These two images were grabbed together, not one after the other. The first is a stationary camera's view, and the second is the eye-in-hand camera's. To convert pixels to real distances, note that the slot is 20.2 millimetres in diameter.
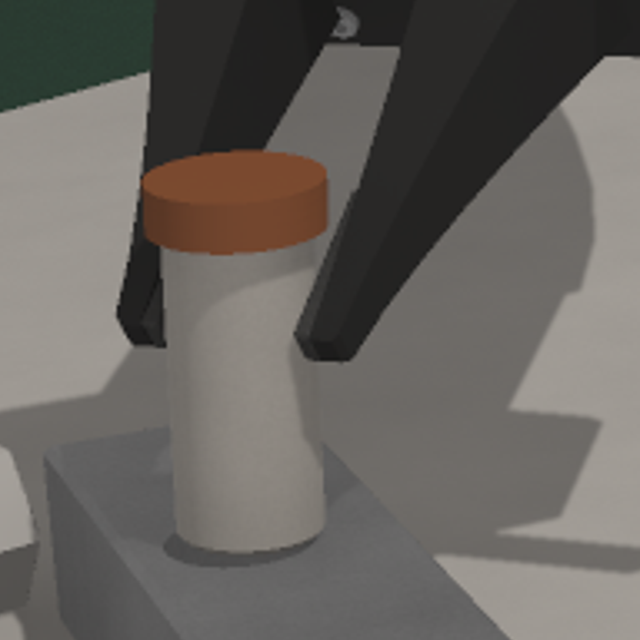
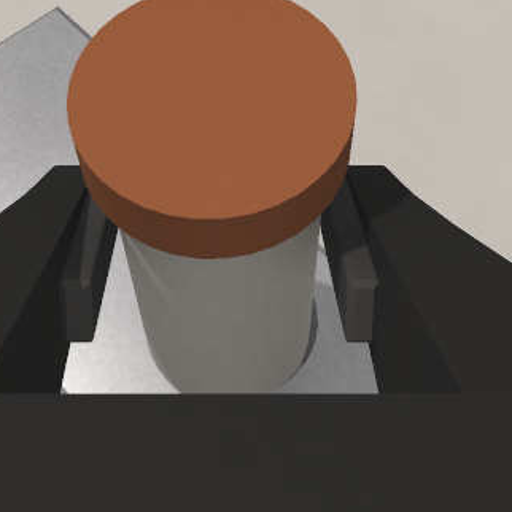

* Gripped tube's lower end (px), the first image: (251,532)
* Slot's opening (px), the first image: (240,540)
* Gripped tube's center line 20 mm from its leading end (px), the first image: (244,386)
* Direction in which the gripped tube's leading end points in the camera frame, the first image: [0.06, 0.88, 0.47]
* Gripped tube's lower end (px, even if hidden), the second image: (227,326)
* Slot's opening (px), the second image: (234,316)
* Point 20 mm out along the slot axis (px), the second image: (237,238)
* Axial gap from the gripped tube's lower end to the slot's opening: 1 mm
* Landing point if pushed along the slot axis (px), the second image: (227,328)
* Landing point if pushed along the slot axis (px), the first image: (251,537)
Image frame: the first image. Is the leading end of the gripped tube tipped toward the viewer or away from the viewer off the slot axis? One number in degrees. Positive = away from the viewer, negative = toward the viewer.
0.9
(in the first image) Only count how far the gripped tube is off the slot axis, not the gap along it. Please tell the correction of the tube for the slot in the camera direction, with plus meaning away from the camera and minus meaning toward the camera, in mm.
-1 mm
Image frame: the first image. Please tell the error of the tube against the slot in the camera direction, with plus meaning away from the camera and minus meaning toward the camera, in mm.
+1 mm
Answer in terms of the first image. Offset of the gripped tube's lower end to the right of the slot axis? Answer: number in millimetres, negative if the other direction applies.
2
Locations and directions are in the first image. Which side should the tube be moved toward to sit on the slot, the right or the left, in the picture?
left
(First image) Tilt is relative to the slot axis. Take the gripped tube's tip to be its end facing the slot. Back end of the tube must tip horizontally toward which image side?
Left
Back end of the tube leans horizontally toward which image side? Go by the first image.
Right
